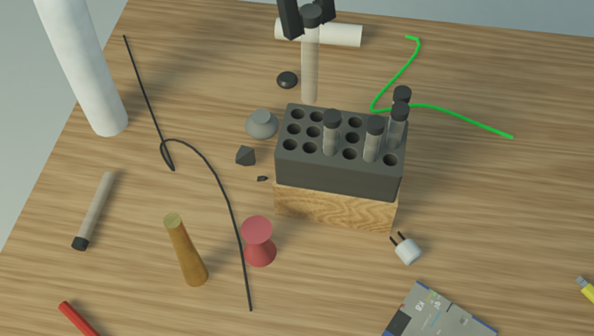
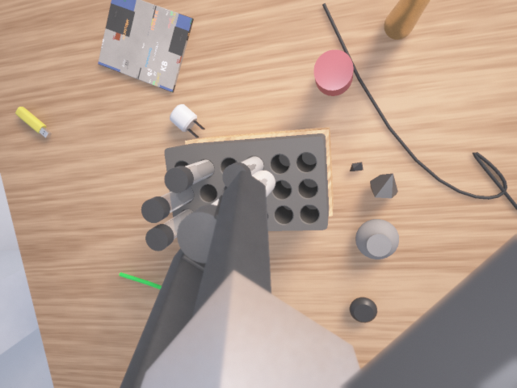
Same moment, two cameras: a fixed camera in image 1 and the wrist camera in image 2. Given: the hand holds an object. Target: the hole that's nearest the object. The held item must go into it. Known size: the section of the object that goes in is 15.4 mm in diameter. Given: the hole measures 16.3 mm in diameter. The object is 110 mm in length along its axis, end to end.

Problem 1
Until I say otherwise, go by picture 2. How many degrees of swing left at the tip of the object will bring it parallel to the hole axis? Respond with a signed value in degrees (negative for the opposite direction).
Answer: 0
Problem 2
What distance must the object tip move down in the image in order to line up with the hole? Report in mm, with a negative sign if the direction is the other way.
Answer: -1.1
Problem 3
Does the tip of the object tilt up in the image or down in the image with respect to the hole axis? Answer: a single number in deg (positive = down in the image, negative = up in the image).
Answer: 0
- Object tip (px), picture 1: [309, 99]
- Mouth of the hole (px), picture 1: [309, 147]
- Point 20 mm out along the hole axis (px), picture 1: [310, 136]
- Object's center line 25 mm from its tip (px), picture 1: [309, 81]
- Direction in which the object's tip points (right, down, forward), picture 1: [0.01, 0.54, 0.84]
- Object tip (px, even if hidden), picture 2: [263, 182]
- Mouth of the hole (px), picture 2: [279, 164]
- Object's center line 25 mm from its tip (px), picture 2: [255, 189]
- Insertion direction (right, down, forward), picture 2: [0.21, -0.21, 0.96]
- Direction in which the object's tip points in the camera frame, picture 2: [0.21, -0.21, 0.96]
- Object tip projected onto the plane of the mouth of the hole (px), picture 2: [281, 165]
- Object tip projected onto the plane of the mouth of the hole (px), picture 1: [308, 145]
